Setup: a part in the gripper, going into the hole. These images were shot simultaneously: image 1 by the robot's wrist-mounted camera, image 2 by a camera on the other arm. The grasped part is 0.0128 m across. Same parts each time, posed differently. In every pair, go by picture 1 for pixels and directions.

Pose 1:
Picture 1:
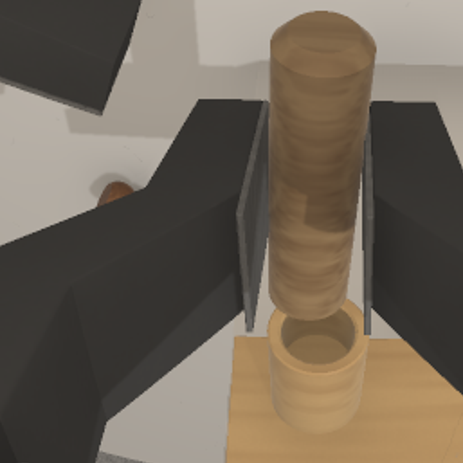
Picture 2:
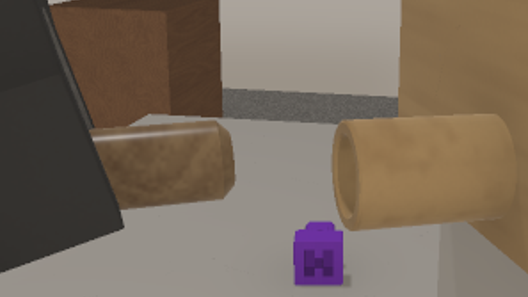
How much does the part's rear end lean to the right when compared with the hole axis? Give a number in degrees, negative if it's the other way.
1.4
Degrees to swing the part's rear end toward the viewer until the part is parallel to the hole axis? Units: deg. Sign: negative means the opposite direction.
2.4
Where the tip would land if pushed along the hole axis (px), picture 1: (306, 352)

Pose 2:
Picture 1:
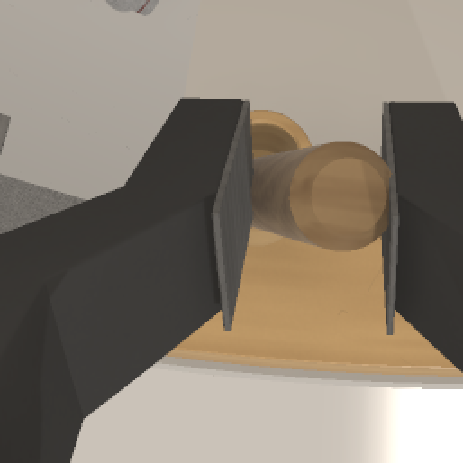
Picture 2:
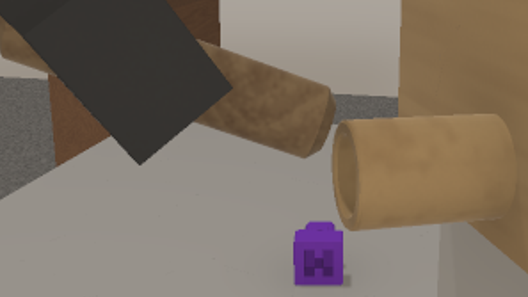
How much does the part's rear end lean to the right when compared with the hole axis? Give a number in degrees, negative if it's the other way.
10.4
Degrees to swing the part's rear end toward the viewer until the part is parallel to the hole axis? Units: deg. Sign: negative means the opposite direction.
-19.5
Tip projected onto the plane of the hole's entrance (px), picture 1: (261, 198)
